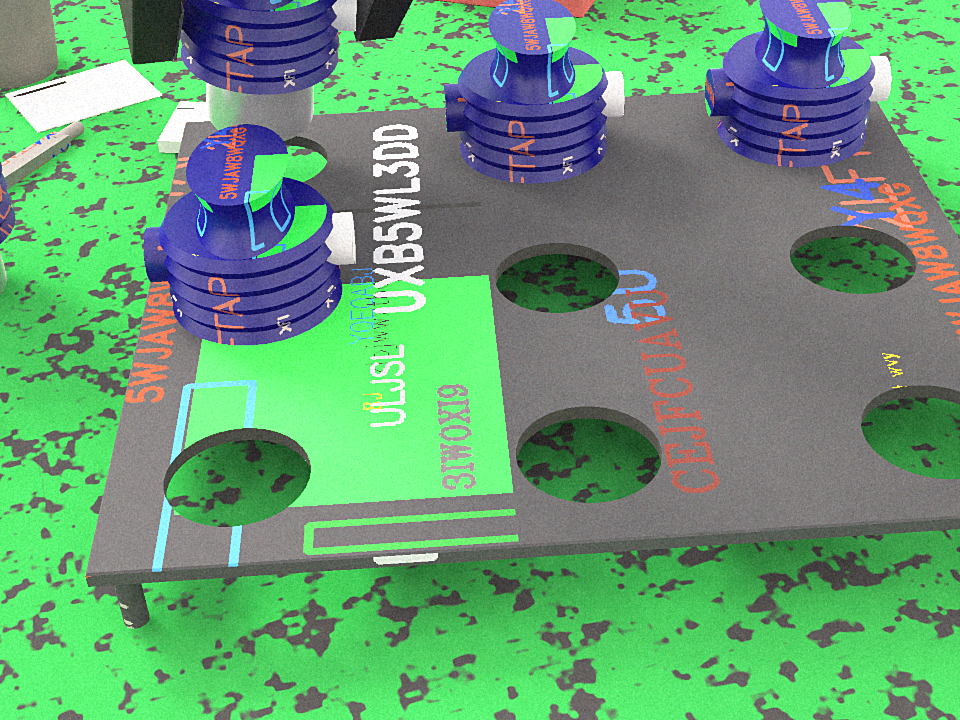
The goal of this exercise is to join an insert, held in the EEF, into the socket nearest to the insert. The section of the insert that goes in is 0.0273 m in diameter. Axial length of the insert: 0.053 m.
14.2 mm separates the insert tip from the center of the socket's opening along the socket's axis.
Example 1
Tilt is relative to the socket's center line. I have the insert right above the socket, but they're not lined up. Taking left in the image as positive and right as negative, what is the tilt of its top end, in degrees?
-7°

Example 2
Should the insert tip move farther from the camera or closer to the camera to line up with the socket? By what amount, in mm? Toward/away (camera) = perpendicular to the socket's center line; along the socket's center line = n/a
0.8 mm farther

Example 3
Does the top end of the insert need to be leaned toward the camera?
No

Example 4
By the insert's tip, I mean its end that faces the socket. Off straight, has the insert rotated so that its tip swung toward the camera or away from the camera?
Away from the camera
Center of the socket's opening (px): (273, 161)
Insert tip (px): (260, 115)
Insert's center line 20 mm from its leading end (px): (260, 47)
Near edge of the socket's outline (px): (277, 188)
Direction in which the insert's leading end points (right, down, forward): [-0.10, 0.74, 0.66]
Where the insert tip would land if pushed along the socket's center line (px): (267, 163)
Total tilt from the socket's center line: 9°
